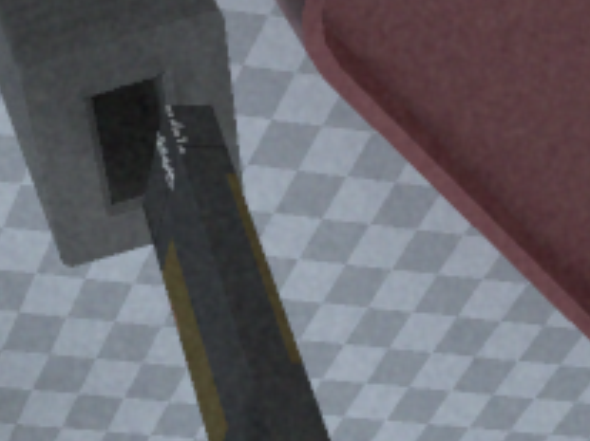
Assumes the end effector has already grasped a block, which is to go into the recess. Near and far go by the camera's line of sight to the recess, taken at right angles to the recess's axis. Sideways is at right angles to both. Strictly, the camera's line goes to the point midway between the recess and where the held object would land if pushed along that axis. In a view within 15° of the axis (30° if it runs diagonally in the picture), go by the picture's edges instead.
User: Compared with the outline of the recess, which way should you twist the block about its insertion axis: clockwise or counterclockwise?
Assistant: Twist it counterclockwise.
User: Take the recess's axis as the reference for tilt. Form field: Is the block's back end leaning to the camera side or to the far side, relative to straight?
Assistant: The back end leans 4° to the camera side.
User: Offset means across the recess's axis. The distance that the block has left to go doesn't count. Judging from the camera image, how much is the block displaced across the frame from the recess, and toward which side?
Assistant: 3.4 mm toward the right
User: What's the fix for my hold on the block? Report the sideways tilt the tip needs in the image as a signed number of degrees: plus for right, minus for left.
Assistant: -4°
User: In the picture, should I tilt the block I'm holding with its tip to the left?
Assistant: Yes
